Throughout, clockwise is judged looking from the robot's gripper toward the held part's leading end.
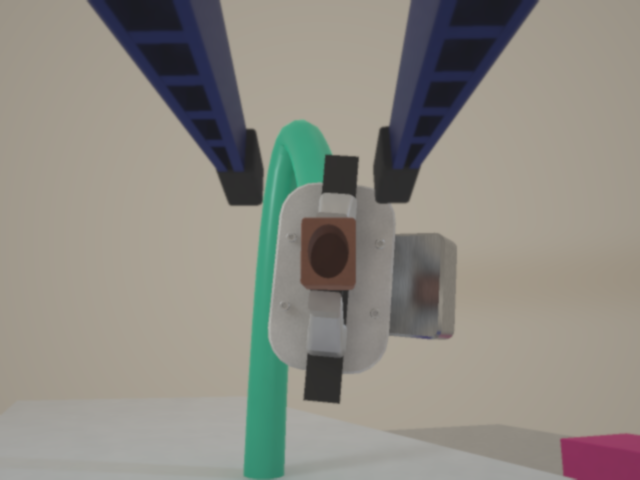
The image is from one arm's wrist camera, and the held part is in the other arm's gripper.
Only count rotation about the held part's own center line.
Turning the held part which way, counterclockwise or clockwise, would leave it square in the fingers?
Counterclockwise
